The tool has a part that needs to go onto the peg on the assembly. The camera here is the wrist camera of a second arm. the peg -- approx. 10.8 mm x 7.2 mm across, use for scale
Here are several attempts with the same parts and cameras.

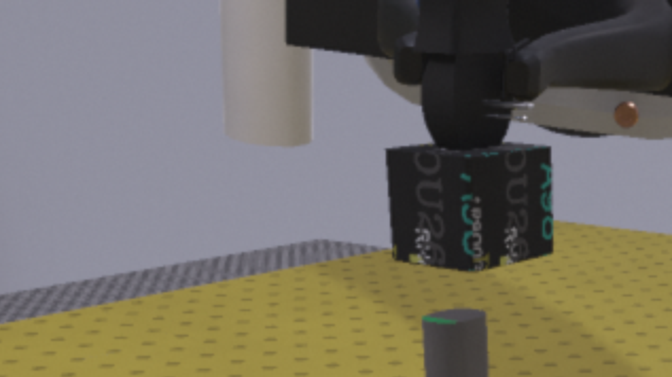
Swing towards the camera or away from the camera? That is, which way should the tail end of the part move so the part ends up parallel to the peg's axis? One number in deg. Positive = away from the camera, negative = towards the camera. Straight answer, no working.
0
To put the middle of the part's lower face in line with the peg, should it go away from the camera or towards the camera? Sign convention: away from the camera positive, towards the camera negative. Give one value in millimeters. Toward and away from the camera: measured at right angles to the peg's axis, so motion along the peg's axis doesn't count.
-4.3
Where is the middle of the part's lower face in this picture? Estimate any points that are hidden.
(474, 257)
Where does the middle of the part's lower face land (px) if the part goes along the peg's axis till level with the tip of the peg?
(476, 309)

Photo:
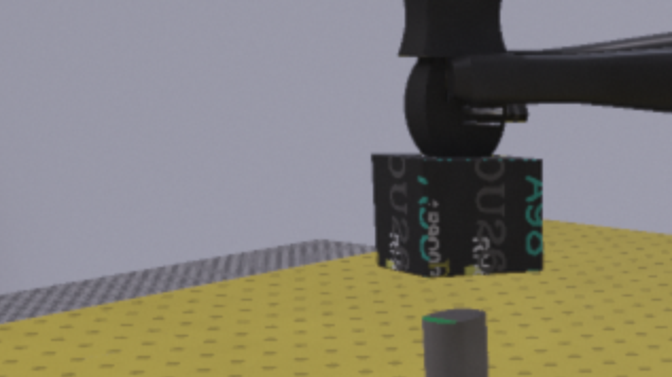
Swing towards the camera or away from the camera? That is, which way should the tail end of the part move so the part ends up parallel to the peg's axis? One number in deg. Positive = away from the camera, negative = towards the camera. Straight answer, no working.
-4
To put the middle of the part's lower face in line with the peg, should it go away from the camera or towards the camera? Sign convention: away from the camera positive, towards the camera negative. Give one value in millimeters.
0.9
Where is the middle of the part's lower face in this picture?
(460, 269)
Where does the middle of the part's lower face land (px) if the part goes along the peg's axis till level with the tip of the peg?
(462, 316)

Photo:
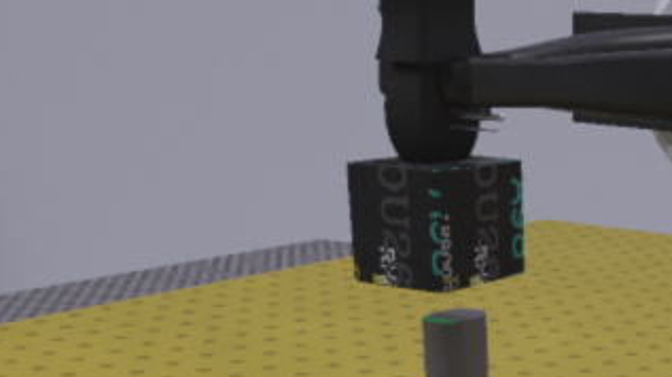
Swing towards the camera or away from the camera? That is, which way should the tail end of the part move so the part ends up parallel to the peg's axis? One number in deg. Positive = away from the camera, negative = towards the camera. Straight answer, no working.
0
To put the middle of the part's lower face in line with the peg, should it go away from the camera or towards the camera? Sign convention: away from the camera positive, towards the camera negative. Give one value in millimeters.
7.6
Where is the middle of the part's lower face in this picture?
(441, 277)
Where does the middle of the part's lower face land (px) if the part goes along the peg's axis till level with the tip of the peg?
(443, 326)

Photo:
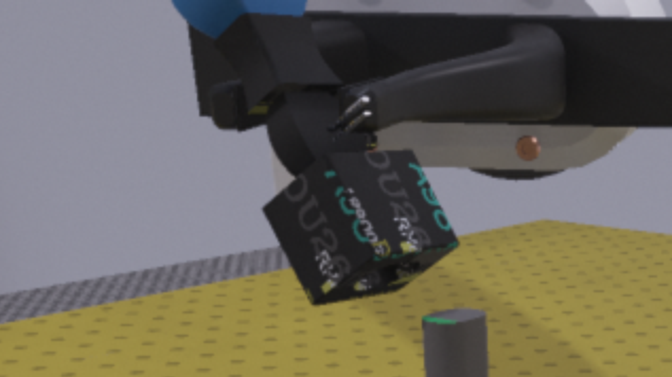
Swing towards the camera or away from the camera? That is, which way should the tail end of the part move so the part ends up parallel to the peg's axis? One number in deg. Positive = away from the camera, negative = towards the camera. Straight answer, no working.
-25
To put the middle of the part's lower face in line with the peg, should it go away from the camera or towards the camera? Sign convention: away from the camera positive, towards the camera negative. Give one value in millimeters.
-4.4
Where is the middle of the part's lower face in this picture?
(387, 275)
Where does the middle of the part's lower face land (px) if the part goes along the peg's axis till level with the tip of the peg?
(389, 310)

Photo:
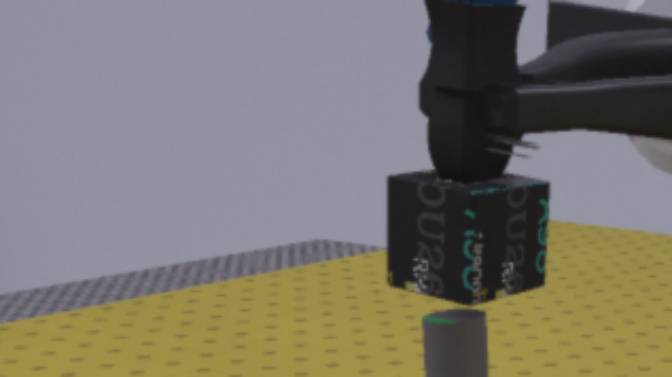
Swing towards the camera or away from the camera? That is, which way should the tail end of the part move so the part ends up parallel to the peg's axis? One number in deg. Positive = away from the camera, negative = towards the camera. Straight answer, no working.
3
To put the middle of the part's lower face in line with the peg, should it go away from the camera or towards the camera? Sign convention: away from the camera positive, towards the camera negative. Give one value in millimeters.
-4.5
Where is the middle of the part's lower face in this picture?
(467, 285)
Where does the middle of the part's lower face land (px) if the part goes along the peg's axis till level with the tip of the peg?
(468, 309)

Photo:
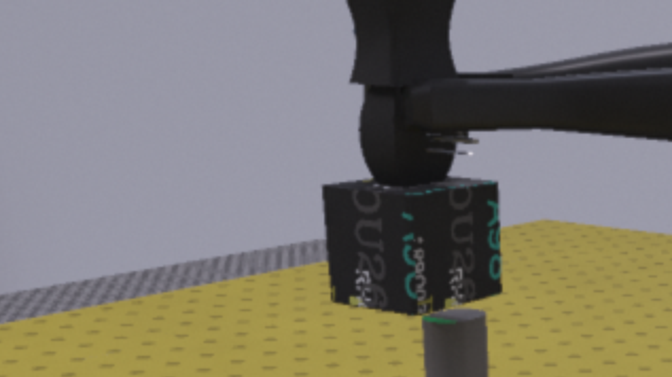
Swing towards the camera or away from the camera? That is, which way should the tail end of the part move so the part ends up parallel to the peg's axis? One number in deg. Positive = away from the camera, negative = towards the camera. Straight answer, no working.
0
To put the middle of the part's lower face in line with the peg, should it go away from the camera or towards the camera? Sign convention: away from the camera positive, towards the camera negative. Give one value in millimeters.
7.7
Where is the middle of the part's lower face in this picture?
(418, 298)
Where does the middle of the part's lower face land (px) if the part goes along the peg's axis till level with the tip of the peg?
(420, 327)

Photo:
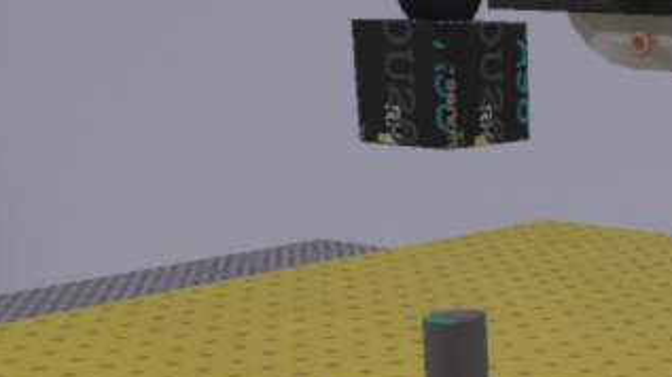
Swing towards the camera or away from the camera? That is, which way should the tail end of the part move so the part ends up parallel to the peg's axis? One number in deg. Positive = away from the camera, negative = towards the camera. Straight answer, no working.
0
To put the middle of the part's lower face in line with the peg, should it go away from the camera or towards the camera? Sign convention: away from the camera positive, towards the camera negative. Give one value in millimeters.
0.0
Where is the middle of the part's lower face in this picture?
(446, 141)
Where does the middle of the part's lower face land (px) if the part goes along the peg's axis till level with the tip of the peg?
(454, 315)
